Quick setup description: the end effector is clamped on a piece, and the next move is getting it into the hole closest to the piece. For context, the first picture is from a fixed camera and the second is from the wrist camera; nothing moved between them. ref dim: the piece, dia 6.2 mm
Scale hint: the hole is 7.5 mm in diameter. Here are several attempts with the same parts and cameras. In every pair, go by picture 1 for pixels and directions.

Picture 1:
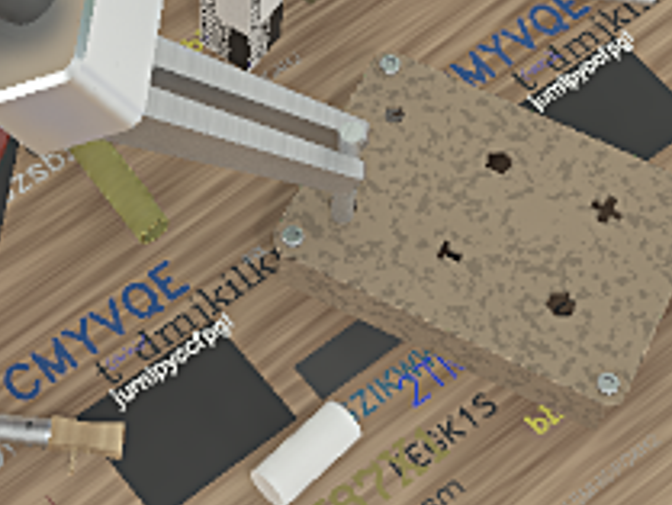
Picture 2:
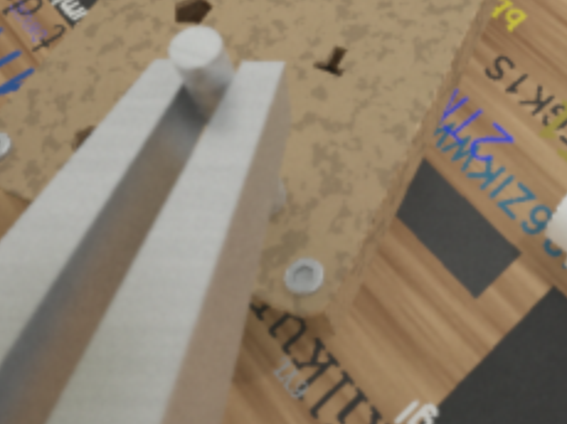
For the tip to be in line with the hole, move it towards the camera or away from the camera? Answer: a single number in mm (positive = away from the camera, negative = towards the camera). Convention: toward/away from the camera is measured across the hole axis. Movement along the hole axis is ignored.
4.3
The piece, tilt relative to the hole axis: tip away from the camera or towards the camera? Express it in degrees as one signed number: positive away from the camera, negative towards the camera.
0.0
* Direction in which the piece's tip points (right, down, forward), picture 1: [-0.01, 0.52, 0.86]

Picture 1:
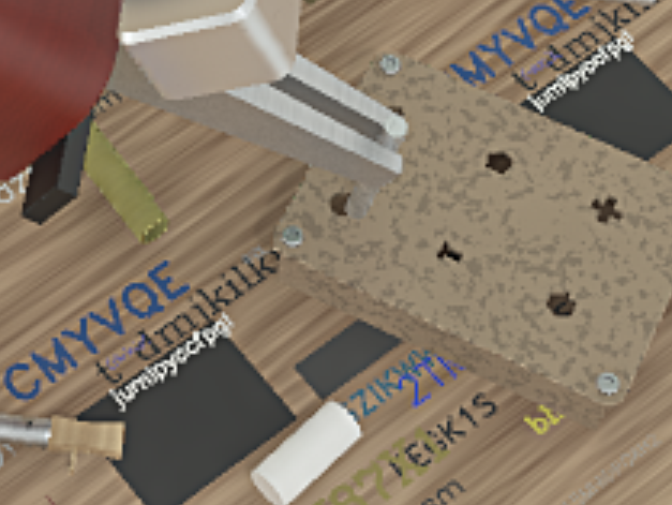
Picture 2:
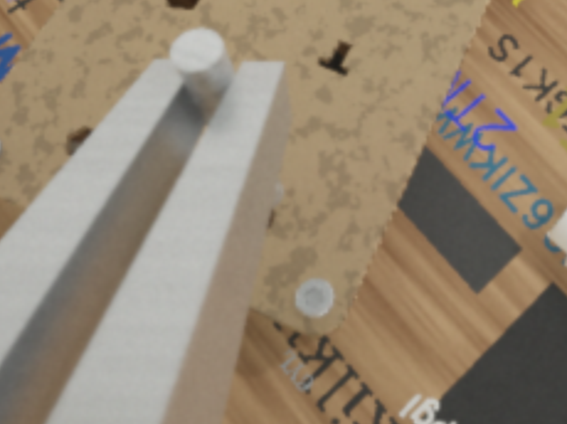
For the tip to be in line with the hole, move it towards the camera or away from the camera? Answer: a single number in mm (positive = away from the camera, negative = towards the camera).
1.8
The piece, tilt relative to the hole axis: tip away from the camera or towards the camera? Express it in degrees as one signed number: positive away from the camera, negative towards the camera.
-2.6
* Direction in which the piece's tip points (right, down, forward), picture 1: [-0.18, 0.53, 0.83]

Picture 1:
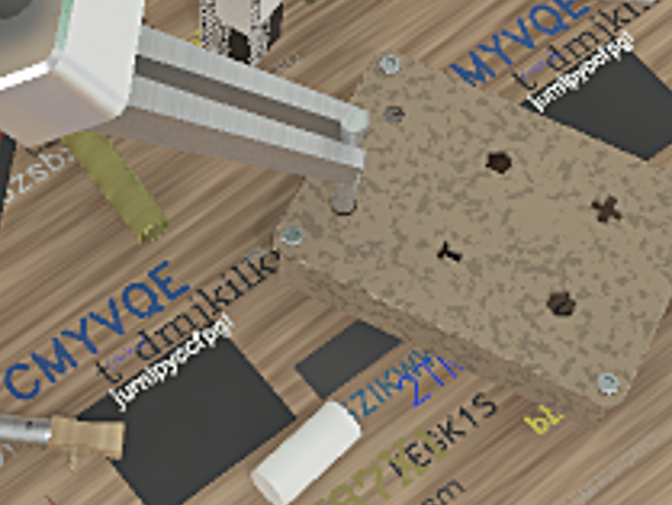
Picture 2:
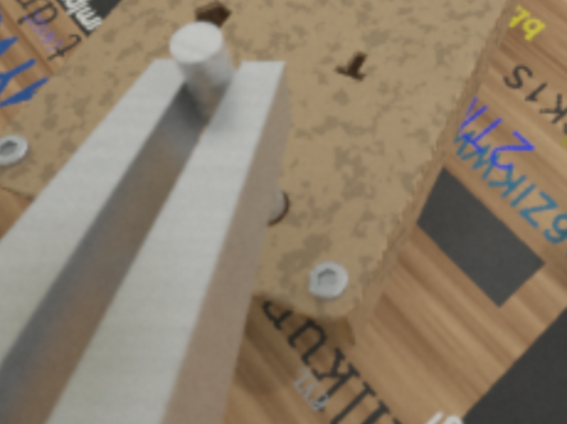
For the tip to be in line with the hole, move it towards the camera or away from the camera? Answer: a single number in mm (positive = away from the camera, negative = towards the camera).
0.0
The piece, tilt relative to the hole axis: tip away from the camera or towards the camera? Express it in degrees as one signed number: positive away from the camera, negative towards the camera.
0.0
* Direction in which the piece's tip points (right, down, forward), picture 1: [-0.01, 0.52, 0.86]

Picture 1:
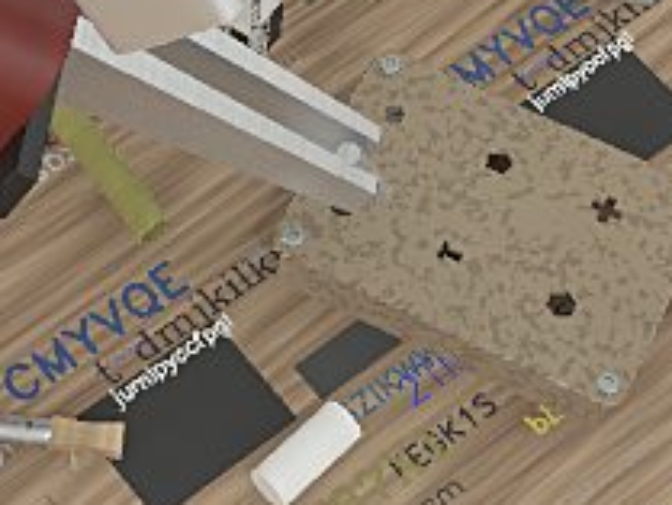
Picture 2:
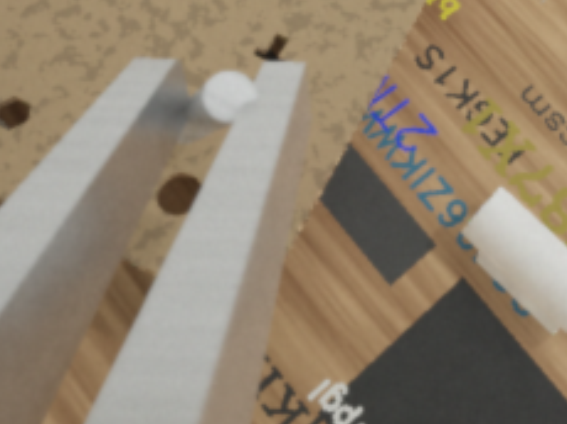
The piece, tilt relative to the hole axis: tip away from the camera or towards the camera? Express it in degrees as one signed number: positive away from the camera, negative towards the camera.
16.5
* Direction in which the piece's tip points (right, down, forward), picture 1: [0.26, 0.28, 0.92]
